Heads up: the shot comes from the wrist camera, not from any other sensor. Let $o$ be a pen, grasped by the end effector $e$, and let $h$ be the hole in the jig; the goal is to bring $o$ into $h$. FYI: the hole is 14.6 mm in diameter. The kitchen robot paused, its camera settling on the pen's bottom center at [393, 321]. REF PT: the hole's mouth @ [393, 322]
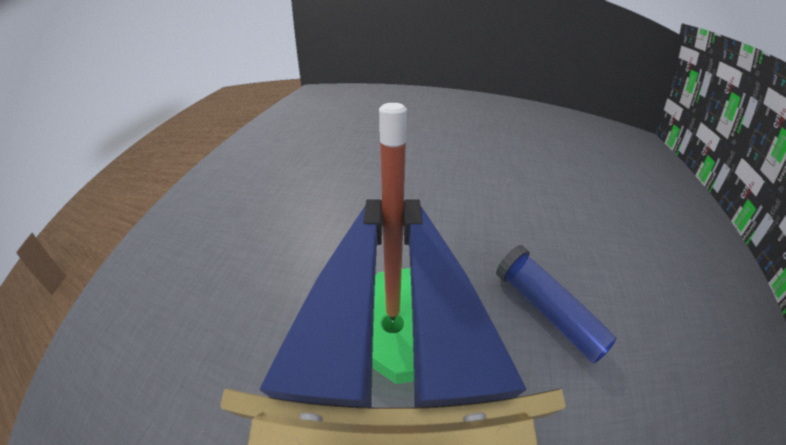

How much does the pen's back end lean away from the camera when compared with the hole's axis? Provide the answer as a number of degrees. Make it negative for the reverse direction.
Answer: 0
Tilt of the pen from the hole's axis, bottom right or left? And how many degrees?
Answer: 1 deg left
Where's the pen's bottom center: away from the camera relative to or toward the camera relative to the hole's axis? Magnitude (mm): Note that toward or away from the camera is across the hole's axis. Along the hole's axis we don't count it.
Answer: 0.8 mm toward
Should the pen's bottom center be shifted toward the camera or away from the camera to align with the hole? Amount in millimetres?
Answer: 0.8 mm away
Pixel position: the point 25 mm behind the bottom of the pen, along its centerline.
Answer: [393, 300]
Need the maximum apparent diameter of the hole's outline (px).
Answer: 22
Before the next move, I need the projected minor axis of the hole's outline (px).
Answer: 19
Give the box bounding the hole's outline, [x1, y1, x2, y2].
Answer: [381, 313, 404, 332]
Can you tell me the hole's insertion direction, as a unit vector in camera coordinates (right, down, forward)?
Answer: [0.01, 0.74, 0.67]
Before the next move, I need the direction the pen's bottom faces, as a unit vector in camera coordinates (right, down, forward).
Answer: [0.00, 0.74, 0.67]
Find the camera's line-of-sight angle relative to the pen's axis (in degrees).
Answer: 29
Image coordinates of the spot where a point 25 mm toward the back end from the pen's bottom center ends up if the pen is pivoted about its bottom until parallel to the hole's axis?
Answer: [392, 300]
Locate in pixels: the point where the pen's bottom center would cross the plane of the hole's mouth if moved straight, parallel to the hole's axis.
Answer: [393, 323]
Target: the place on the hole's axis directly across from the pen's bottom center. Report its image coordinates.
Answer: [392, 320]
